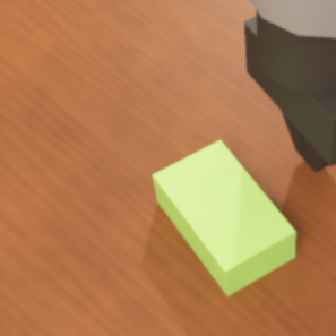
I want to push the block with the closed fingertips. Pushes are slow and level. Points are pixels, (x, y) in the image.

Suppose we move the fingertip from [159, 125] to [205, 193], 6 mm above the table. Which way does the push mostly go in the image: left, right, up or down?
down

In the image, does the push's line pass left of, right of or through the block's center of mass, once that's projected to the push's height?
Through it

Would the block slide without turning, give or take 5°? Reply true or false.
true
